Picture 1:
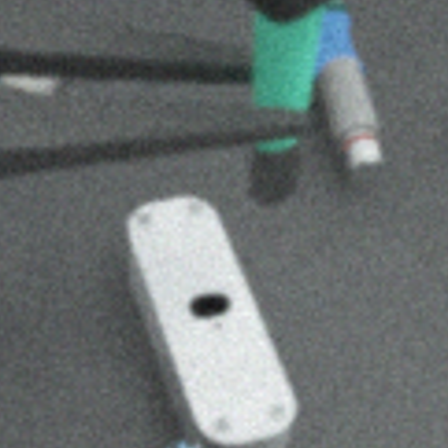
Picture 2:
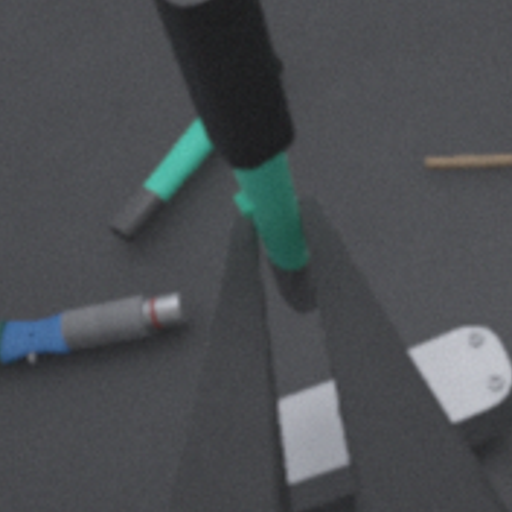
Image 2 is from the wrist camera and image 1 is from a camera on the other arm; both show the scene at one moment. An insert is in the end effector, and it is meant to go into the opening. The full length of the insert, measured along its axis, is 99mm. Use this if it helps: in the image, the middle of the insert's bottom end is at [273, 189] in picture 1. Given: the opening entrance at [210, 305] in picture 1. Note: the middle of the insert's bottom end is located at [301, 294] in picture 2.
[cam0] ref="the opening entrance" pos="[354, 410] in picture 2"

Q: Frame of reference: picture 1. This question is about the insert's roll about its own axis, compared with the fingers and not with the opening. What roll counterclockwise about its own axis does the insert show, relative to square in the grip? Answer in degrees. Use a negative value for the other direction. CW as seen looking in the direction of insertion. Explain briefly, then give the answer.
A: Across its bottom, its midline runs from [253, 201] to [292, 176]
Square in the fingers, that would run from [249, 194] to [296, 183]
So it's rolled about 24° counterclockwise
Answer: 24
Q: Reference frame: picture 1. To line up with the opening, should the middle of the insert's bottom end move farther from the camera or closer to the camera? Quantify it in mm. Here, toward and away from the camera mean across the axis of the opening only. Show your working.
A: Picture 1: bottom at [273, 189], opening at [210, 305]
Picture 2: bottom at [301, 294], opening at [354, 410]
Let g be the gap along the axis, d the offset away from picture 1's camera, and s the offset to the right in picture 1
s ≈ 11.7 mm
In picture 1 it looks 28.3 mm out along the axis: 0.6 g + 0.8 d - 0.03 s = 28.3
In picture 2 it looks 2.8 mm across the axis (right is positive): -0.82 d + 0.57 s = 2.8
Solving: g = 41.5 mm, d = 4.7 mm
Answer: Closer, 4.7 mm
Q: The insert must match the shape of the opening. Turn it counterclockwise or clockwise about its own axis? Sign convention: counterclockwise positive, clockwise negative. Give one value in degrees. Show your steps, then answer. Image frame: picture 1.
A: Across its bottom, its midline runs from [253, 201] to [292, 176]
Matched to the opening, that would run from [250, 195] to [296, 182]
So it's rolled about 19° counterclockwise
Answer: -19
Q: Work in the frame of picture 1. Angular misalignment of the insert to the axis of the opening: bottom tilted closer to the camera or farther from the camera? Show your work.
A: If it were straight, the insert would be seen about 44° from end-on
It's seen about 35° from end-on
Its top leans 44 - 35 = 9° closer to the camera, so its bottom points farther from the camera
Answer: Farther
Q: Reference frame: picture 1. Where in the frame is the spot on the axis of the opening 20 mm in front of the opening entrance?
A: [215, 257]
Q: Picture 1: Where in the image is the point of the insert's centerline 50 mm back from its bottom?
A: [288, 29]
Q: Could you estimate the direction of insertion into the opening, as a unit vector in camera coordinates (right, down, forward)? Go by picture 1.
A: [0.02, 0.47, 0.88]
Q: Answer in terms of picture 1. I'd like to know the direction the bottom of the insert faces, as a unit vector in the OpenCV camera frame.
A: [0.09, 0.34, 0.94]
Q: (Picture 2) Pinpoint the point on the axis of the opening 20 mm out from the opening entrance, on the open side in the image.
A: [335, 377]
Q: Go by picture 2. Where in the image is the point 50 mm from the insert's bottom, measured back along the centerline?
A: [260, 167]
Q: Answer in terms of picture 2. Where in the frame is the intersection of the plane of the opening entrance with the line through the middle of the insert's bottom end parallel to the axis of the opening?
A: [343, 372]
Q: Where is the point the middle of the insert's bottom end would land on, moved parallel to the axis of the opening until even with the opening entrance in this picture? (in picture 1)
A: [255, 296]
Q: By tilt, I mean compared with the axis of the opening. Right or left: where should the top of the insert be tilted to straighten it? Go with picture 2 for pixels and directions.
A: left
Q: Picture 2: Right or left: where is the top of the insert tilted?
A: right
